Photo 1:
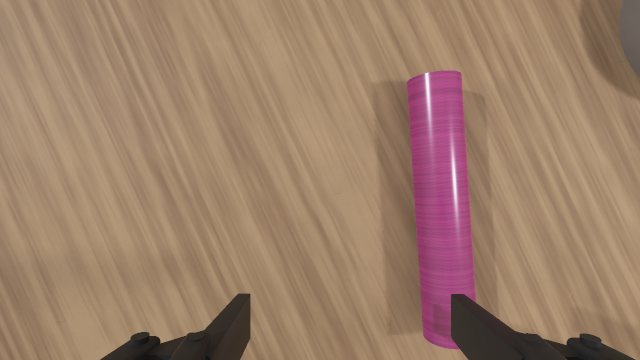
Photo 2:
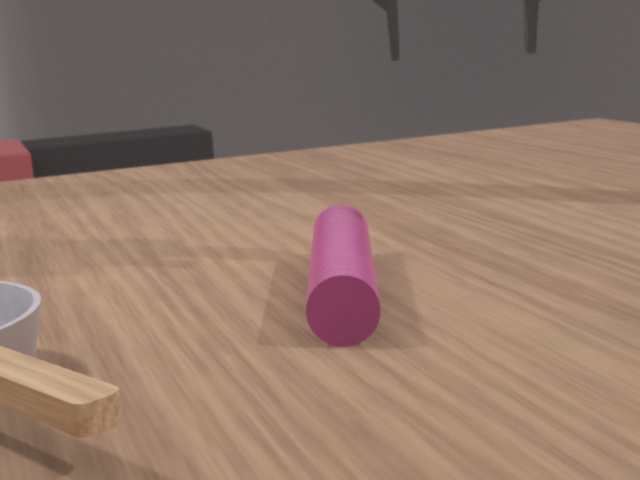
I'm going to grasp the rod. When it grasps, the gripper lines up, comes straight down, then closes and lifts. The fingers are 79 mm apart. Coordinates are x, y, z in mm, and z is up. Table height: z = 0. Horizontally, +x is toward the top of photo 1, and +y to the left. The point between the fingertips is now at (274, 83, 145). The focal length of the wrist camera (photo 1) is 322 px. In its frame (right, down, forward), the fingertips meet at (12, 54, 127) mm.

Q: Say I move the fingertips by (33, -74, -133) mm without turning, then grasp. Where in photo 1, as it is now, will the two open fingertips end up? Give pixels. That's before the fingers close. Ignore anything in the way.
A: (379, 204) and (478, 204)

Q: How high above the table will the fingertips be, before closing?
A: 13 mm

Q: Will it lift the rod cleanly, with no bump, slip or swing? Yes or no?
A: Yes

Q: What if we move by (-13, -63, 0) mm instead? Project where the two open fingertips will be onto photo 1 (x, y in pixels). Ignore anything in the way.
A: (410, 350) and (614, 350)

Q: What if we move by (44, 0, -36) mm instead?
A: (266, 199) and (423, 199)

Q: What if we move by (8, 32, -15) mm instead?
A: (186, 283) and (363, 283)

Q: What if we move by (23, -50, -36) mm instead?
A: (365, 240) and (523, 239)

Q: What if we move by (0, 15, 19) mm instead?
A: (194, 339) and (428, 340)

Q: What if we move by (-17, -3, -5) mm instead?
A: (261, 353) and (455, 354)

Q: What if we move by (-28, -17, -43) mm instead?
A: (301, 334) and (451, 334)
